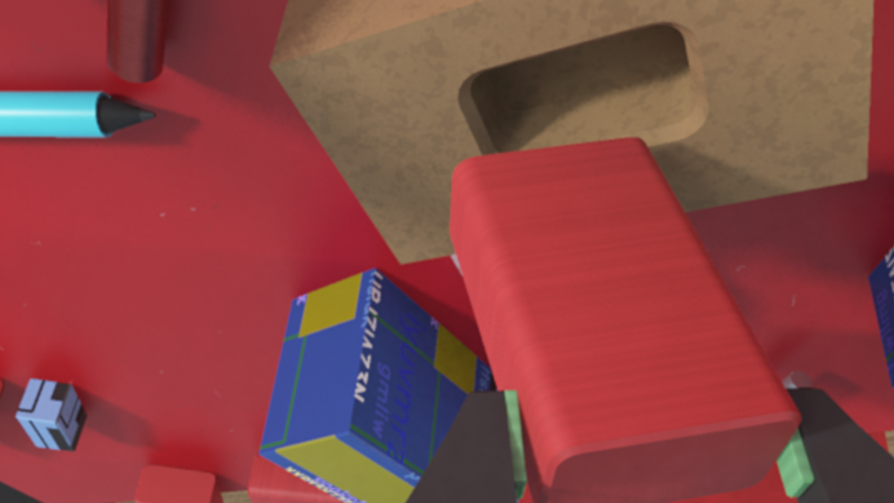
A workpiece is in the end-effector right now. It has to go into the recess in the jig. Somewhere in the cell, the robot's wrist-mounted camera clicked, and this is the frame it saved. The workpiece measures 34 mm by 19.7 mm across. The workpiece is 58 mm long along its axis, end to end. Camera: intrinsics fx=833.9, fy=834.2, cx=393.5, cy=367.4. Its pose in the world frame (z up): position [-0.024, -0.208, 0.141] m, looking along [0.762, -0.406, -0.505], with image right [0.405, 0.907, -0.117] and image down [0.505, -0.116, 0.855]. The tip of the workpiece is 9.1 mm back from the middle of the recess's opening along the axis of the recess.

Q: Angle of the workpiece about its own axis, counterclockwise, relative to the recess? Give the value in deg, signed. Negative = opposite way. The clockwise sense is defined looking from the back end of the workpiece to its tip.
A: -23.4
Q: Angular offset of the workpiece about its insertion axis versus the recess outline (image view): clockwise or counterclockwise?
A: clockwise
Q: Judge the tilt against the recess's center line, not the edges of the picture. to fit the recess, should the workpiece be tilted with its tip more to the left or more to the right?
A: right
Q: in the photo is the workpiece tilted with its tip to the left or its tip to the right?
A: left
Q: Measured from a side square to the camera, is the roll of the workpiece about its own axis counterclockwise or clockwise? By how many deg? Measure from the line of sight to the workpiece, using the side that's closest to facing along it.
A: Clockwise, 24.3°
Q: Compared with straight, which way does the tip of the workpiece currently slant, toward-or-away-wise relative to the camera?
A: Away from the camera
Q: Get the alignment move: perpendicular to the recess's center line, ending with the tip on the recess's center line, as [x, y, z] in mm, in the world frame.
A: [-8.4, 8.5, 0.0]
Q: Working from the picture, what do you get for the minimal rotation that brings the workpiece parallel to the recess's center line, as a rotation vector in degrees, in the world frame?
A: [18, 0, 0]
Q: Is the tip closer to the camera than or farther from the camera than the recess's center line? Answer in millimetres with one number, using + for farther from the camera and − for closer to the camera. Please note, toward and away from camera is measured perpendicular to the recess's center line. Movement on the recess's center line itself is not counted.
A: 10.3
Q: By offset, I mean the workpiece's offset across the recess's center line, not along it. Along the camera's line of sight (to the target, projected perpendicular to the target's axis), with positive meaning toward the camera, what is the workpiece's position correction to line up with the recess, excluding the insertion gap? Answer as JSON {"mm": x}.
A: {"mm": 10.3}
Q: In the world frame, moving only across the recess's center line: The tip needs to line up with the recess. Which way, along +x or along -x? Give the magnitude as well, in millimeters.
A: -x, 8.4 mm
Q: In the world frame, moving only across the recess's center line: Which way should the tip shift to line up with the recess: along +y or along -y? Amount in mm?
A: +y, 8.5 mm
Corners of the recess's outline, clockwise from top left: (462, 85), (681, 26), (699, 127), (500, 171)
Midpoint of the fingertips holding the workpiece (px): (640, 396)
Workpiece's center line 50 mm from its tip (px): (644, 423)
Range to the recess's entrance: 15.2 cm
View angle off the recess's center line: 41.8°
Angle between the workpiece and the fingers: 10.2°
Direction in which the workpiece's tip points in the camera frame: [-0.17, -0.78, 0.60]
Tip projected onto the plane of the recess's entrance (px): (545, 152)
